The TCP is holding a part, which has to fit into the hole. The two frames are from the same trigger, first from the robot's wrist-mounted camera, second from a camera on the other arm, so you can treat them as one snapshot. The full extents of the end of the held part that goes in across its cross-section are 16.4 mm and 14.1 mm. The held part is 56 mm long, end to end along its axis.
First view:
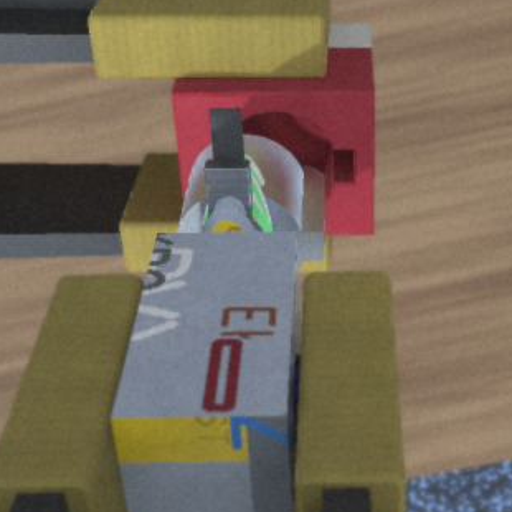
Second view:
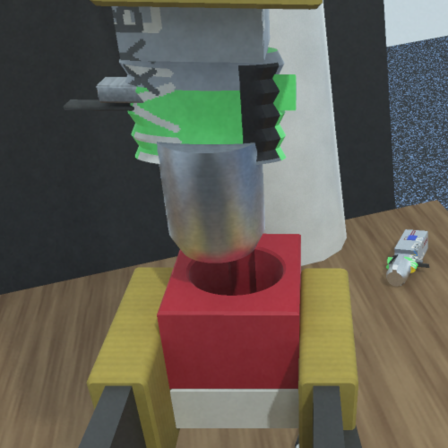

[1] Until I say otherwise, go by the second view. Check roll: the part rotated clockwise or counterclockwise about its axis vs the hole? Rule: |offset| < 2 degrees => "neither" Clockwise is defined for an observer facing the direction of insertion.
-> neither

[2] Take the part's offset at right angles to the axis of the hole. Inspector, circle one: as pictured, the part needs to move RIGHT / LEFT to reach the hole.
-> Right

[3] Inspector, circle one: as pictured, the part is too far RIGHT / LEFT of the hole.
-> Left

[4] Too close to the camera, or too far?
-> Too close.
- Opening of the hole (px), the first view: [277, 168]
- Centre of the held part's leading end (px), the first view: [249, 177]
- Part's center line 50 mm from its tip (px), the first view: [214, 446]
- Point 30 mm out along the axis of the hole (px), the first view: [265, 298]
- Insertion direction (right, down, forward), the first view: [-0.02, -0.60, 0.80]
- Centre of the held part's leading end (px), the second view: [219, 244]
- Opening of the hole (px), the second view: [236, 268]
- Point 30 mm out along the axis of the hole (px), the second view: [221, 71]
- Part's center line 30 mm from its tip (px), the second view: [198, 25]
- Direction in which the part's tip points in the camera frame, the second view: [-0.02, 0.81, 0.58]
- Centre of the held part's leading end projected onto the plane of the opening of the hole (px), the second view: [222, 278]
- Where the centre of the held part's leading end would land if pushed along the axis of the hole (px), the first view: [252, 155]
